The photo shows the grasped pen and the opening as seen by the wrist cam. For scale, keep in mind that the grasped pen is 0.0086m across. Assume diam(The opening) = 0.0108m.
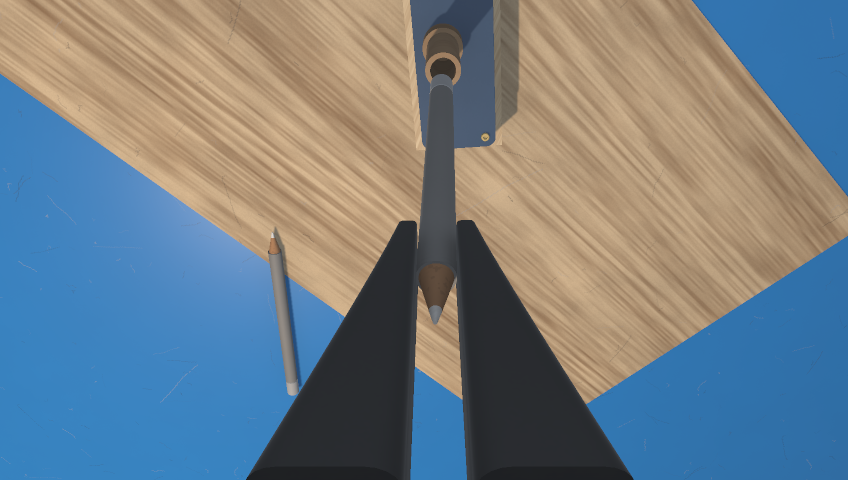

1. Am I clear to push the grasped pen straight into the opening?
Yes. It's lined up and straight, so slide it straight in.
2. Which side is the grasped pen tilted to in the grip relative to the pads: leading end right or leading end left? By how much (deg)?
right, 1°
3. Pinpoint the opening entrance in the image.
(443, 70)
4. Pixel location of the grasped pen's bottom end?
(441, 84)
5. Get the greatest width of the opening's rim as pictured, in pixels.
26 px
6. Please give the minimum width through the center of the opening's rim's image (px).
26 px
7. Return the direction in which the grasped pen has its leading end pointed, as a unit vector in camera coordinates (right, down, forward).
[0.03, -0.53, 0.85]
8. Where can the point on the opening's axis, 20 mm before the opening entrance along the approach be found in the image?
(443, 85)
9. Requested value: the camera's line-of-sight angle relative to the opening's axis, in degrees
16°
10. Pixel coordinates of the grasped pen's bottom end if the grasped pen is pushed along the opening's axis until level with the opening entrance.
(441, 70)
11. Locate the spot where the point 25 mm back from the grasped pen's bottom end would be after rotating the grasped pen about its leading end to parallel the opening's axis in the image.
(441, 105)
